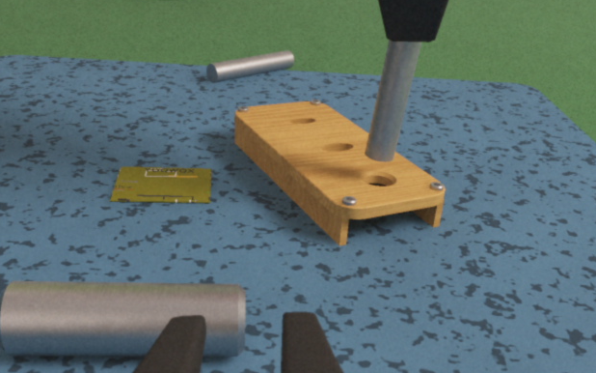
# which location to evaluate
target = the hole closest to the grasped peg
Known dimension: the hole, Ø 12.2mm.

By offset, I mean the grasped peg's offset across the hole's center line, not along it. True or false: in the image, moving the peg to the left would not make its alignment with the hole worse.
False

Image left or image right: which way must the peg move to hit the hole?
Image right

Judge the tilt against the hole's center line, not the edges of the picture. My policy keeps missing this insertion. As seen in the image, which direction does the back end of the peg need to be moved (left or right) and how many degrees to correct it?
Left, 5.0 degrees
